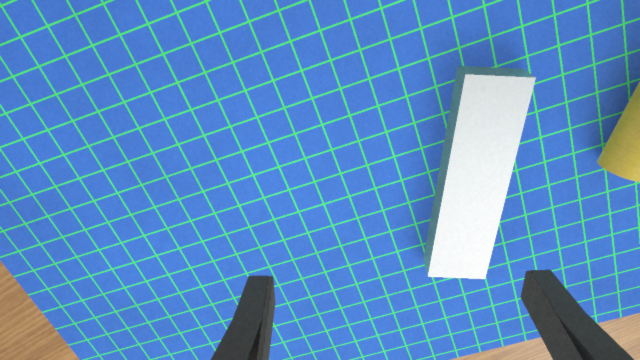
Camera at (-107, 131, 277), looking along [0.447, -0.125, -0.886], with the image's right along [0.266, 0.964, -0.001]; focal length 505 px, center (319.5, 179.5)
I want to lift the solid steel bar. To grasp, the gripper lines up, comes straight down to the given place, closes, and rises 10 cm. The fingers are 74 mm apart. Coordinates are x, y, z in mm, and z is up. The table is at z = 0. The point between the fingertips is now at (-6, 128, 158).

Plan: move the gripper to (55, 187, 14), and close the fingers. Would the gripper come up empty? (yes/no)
no

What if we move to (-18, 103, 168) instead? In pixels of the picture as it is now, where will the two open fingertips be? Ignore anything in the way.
(173, 300) and (440, 295)

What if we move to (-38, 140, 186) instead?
(273, 252) and (613, 245)

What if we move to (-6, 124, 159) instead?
(262, 293) and (511, 288)

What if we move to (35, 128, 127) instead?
(313, 317) and (504, 313)

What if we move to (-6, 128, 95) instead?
(287, 188) and (467, 184)
